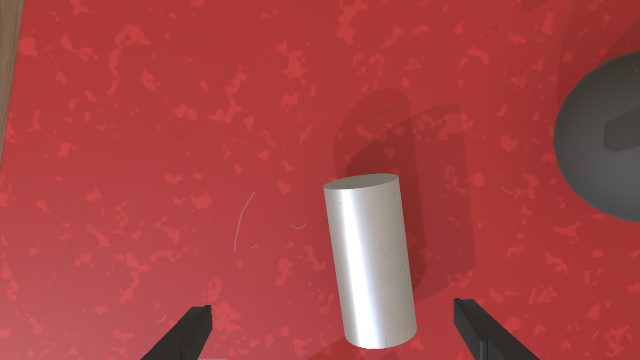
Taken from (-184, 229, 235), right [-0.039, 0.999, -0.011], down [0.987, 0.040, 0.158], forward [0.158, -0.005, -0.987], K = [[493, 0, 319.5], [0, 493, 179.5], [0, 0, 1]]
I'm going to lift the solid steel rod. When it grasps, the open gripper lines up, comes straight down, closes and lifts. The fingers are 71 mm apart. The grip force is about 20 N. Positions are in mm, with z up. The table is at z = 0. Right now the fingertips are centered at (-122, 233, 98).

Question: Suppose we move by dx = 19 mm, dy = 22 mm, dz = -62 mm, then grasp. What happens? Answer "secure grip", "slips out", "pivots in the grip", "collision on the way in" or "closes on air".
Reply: closes on air

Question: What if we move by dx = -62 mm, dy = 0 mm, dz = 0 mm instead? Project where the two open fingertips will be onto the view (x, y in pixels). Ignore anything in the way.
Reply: (213, 105) and (471, 96)
